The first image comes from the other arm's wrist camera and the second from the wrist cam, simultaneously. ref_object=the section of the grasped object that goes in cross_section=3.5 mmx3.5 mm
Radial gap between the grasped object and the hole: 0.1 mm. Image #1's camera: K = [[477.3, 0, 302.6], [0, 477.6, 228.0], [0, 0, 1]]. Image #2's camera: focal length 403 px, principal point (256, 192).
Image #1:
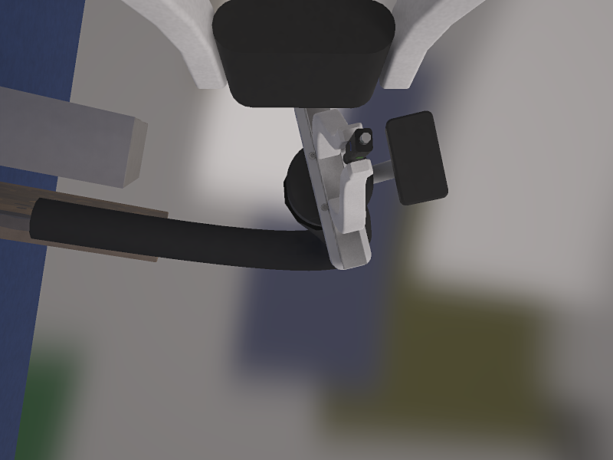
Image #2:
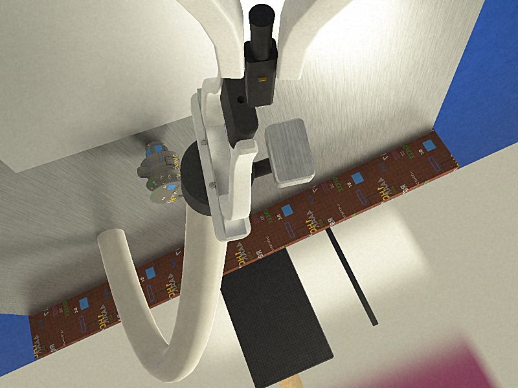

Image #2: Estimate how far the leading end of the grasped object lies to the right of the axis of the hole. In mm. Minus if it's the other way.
7.5
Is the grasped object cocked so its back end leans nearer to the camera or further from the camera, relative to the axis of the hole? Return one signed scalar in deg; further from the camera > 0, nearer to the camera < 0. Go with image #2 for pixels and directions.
-4.5
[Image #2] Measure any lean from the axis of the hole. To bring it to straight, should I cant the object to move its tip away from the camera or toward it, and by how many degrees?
Tip toward the camera, 4.5°
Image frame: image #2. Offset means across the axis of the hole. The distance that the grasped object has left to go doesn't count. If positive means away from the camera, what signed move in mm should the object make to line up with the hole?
+22.4 mm
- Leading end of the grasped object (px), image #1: (366, 137)
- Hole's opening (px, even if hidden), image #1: (303, 85)
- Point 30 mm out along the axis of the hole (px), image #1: (301, 129)
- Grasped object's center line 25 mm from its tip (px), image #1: (356, 148)
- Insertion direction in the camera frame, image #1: [0.02, -0.16, -0.99]
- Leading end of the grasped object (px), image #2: (259, 103)
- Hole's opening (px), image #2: (240, 99)
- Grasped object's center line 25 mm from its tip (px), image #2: (260, 69)
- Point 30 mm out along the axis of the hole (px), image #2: (250, 68)
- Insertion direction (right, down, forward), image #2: [-0.16, 0.20, 0.97]
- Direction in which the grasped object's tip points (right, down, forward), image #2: [0.00, 0.17, 0.99]
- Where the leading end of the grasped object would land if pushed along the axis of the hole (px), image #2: (241, 146)
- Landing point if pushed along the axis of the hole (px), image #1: (394, 69)
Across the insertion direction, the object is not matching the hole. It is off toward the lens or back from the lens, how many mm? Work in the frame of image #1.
Back from the lens, 9.9 mm.
